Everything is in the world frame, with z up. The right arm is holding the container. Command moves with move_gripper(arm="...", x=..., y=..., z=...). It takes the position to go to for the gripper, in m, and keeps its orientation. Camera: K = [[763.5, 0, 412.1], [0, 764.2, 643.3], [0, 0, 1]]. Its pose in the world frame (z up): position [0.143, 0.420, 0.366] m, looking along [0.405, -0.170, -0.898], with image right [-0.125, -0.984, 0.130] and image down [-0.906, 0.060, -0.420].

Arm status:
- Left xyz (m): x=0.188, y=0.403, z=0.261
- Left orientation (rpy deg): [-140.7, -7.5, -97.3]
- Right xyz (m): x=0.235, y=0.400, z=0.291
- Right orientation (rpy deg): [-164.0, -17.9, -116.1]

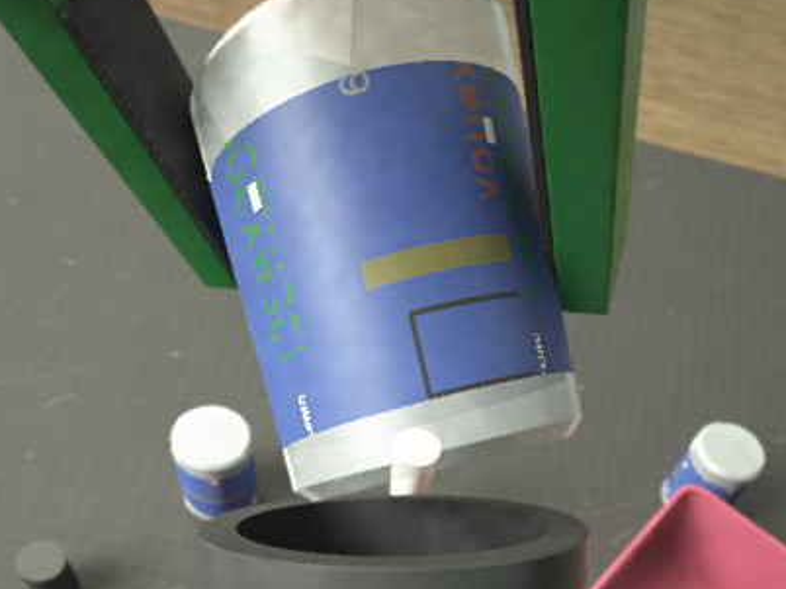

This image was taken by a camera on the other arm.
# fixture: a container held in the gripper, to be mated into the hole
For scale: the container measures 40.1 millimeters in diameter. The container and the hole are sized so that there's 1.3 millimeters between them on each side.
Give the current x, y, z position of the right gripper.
x=0.235, y=0.400, z=0.291
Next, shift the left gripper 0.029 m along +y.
move_gripper(arm="left", x=0.188, y=0.432, z=0.261)
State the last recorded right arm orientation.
[-164.0, -17.9, -116.1]
